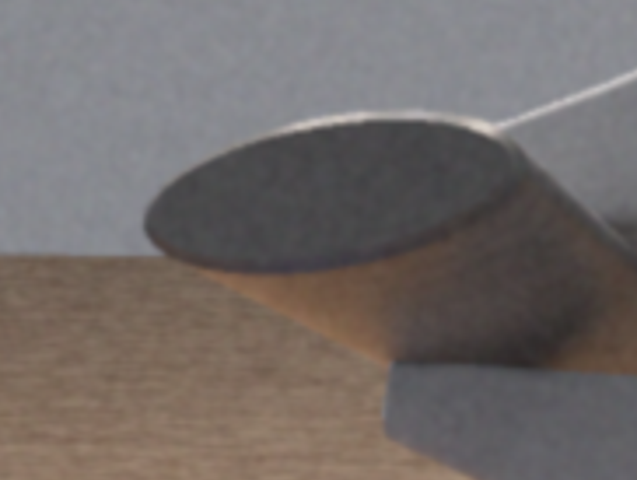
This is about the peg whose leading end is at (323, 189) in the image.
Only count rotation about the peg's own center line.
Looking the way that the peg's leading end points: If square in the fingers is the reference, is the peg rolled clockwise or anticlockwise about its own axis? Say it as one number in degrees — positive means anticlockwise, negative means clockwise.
-10
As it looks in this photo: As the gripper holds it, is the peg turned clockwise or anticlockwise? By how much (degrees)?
10° anticlockwise
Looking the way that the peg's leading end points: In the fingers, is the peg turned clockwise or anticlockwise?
clockwise
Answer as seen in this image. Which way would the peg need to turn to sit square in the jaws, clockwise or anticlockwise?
clockwise
